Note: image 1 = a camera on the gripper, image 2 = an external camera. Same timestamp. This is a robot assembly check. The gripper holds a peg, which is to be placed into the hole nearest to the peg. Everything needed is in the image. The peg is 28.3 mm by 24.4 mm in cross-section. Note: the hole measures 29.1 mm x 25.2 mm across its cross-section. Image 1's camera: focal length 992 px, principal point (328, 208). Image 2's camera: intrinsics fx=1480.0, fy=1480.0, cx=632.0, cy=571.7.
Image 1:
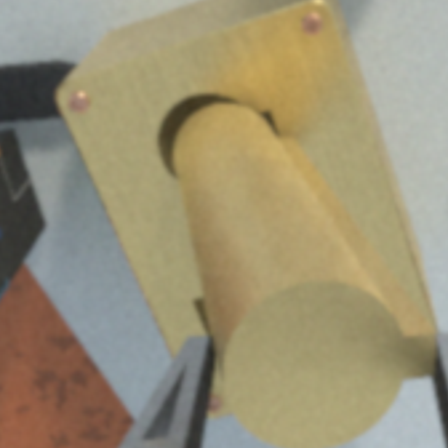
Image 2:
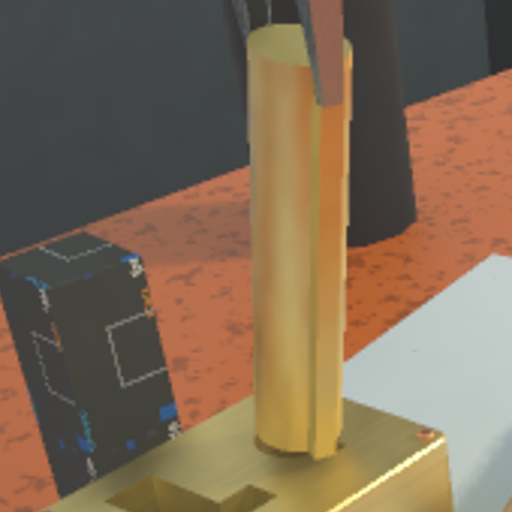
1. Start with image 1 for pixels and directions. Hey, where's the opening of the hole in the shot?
(210, 143)

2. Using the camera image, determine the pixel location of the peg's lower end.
(225, 154)

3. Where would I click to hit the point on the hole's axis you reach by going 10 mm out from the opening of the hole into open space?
(205, 157)

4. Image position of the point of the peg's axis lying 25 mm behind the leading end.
(238, 183)

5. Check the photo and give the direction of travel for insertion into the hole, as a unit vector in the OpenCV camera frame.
[-0.01, -0.38, 0.92]

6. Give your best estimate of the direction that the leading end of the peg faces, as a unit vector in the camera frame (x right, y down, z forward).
[-0.20, -0.30, 0.93]

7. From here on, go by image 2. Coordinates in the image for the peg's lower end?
(298, 426)

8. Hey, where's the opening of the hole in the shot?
(297, 435)

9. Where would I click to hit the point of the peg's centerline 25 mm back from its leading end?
(298, 353)

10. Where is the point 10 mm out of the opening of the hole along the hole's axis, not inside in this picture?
(291, 405)

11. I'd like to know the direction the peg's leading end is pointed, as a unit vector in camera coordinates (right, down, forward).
[-0.15, 0.75, 0.65]

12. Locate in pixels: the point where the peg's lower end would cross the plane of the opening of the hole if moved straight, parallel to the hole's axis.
(300, 442)

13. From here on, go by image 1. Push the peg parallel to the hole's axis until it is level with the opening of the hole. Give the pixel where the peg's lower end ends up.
(227, 147)

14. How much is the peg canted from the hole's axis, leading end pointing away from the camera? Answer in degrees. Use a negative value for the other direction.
7.7

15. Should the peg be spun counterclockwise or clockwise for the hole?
Counterclockwise

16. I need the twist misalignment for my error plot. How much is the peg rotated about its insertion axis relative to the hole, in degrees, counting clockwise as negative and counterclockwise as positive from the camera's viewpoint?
-17.8°

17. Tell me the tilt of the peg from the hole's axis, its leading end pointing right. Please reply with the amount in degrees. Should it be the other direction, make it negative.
-9.0

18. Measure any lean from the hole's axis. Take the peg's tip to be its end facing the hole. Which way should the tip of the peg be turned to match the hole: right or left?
Right
